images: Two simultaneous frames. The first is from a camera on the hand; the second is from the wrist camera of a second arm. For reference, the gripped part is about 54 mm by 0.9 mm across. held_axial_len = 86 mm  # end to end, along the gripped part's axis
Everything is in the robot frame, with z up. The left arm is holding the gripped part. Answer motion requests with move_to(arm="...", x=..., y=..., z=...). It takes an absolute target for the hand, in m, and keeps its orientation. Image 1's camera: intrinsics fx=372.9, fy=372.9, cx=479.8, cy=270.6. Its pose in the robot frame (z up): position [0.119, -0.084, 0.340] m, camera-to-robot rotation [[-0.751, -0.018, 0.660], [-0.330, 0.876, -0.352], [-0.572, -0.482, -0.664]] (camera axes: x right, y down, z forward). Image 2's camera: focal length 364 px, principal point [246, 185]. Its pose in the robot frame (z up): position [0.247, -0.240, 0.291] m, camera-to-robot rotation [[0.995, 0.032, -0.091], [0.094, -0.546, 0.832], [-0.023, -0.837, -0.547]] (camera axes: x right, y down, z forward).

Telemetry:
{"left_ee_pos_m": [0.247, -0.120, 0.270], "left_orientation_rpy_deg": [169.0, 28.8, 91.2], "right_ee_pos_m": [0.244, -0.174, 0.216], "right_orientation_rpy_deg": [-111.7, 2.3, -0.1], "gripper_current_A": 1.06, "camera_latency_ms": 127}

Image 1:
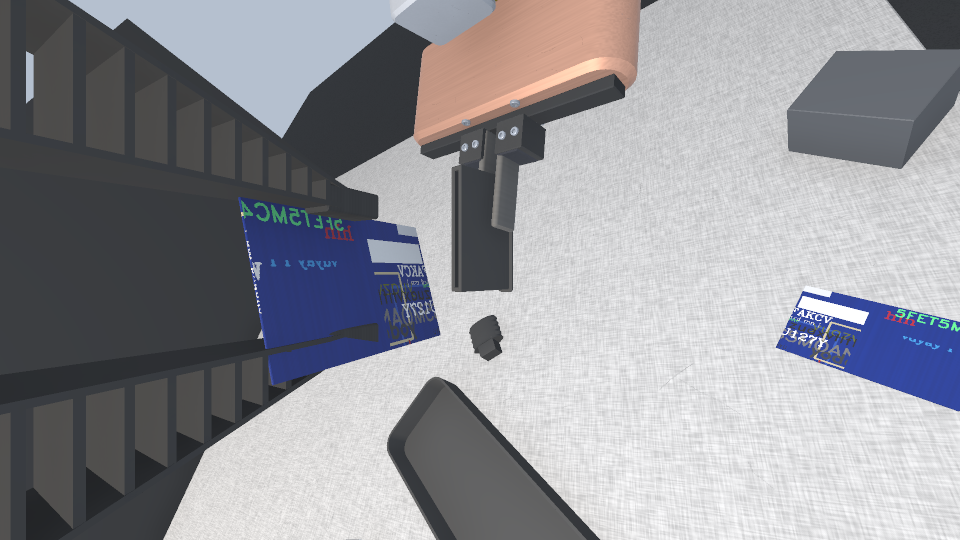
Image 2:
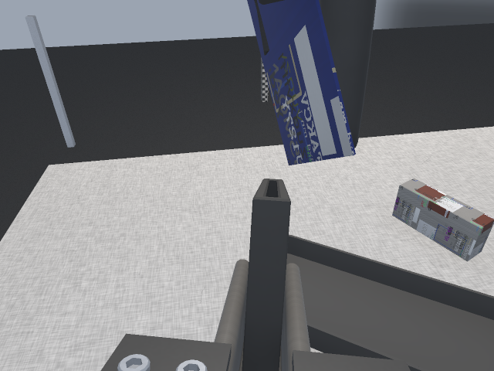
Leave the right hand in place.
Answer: move_to(arm="right", x=0.244, y=-0.174, z=0.216)

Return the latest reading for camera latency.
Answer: 127 ms
